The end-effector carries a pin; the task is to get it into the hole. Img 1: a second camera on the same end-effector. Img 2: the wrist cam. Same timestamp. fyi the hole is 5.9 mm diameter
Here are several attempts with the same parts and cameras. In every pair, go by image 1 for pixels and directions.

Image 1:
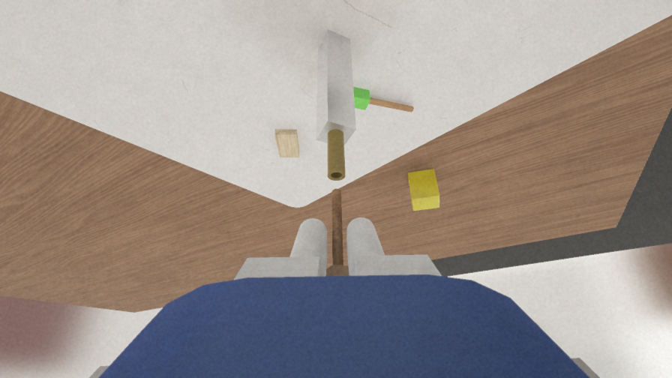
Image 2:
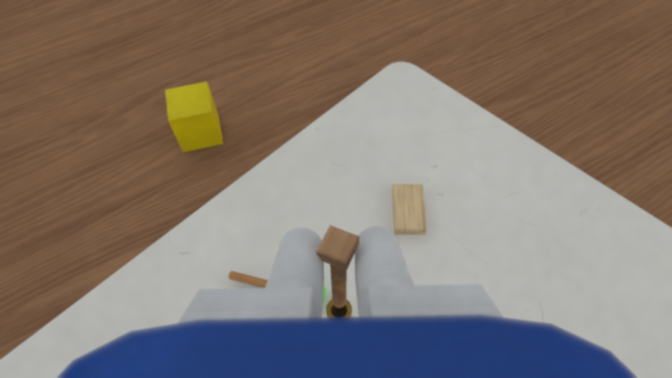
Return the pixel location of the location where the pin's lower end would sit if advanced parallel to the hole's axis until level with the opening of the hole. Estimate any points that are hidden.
(336, 175)

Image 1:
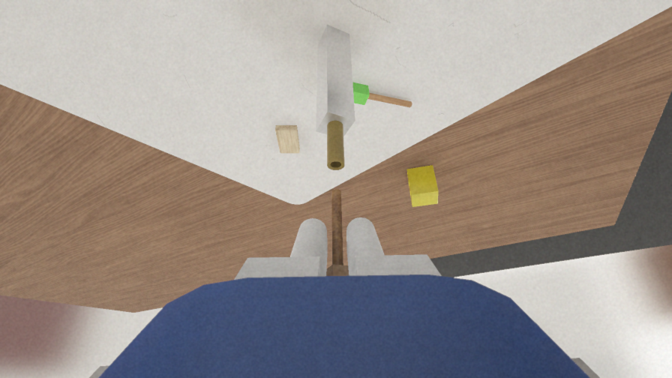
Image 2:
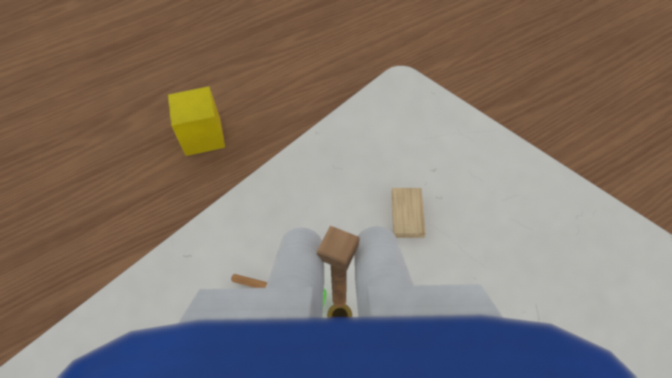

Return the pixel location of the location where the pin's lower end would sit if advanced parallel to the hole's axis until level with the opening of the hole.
(335, 165)

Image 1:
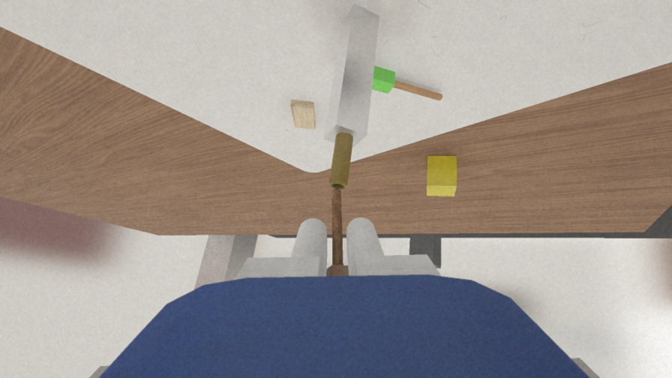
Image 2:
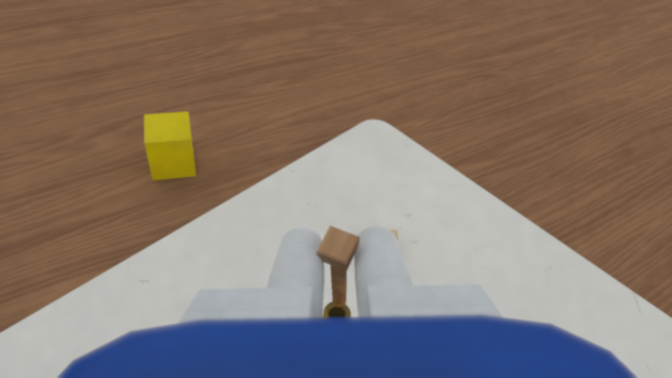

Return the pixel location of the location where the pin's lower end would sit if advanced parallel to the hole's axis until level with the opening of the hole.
(336, 189)

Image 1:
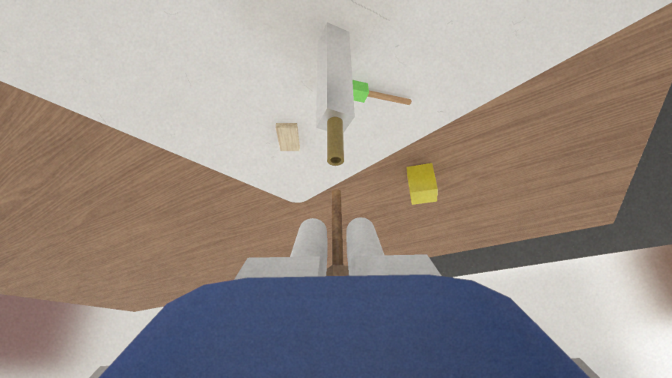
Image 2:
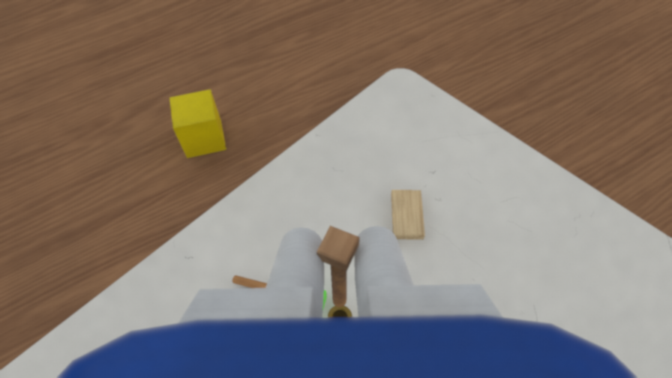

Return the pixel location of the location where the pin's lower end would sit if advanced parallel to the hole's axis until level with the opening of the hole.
(335, 160)

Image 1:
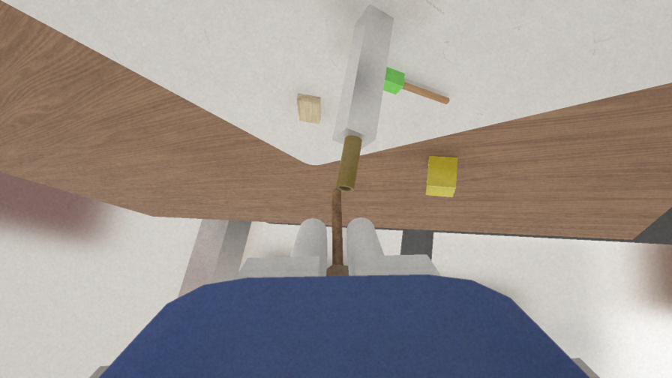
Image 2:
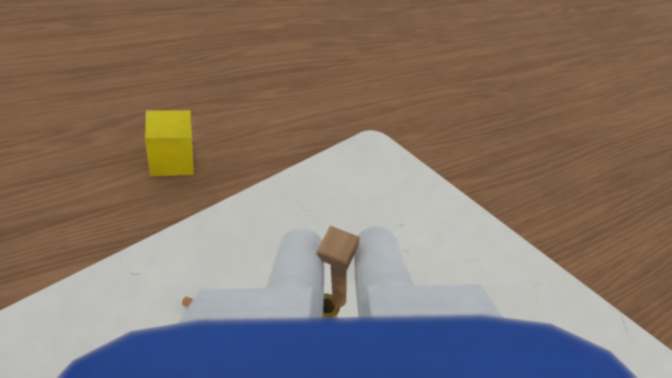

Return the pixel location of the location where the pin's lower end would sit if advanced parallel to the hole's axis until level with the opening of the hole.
(336, 188)
